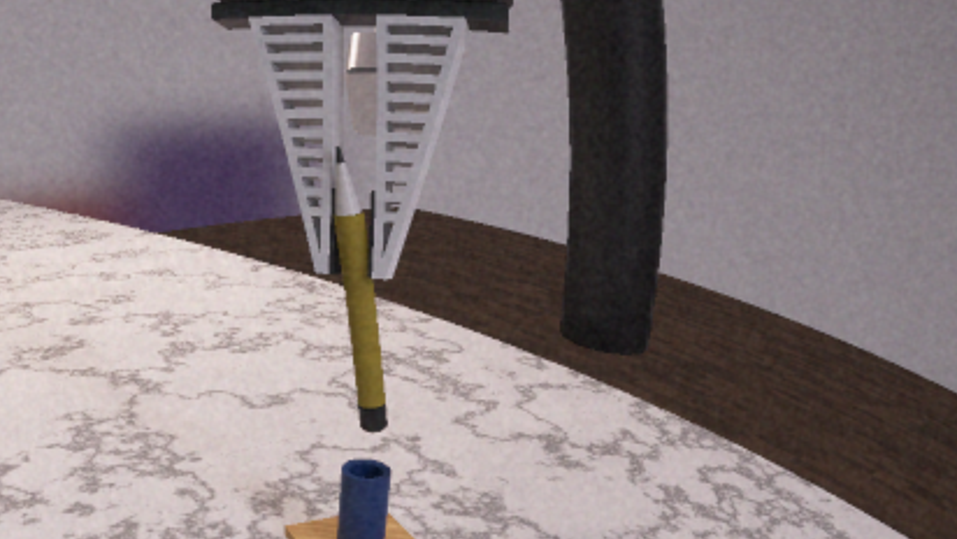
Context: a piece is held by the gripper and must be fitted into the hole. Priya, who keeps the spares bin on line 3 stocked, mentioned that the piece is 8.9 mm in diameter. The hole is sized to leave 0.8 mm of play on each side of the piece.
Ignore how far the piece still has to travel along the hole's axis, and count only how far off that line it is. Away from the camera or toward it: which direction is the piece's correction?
Toward the camera.

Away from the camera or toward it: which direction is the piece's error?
Away from the camera.

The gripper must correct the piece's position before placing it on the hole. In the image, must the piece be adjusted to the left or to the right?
To the left

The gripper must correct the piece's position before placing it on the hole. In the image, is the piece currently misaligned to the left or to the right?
To the right

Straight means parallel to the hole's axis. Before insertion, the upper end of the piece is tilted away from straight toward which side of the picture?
Left
